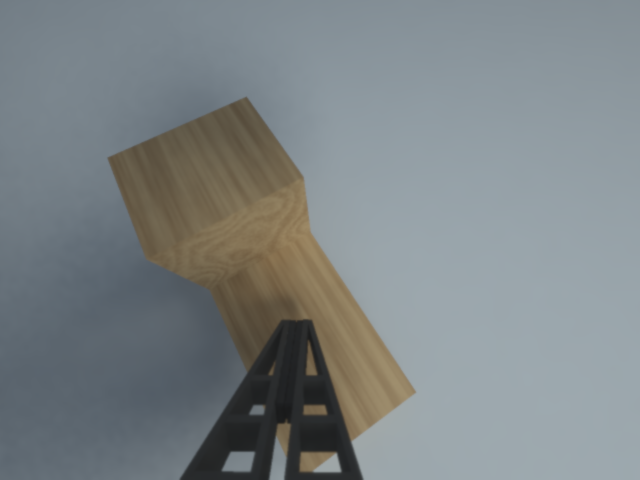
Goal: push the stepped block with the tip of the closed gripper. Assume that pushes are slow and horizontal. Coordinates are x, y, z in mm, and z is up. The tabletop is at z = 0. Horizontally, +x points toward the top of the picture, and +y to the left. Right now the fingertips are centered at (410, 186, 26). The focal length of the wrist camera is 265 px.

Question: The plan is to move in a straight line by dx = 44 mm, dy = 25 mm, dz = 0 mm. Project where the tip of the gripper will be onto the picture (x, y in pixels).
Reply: (241, 217)

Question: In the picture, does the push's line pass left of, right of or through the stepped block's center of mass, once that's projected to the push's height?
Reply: Through it

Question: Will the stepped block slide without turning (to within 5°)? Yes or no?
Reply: Yes

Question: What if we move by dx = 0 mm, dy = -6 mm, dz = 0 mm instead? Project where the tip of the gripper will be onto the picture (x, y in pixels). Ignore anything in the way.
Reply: (314, 327)

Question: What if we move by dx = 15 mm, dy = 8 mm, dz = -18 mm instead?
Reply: (283, 293)

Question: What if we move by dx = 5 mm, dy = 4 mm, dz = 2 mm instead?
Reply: (285, 311)

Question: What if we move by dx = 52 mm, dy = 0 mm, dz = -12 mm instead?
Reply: (303, 214)

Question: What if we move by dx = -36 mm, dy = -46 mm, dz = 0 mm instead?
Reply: (445, 450)

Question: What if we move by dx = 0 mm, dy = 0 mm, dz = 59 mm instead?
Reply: (259, 302)
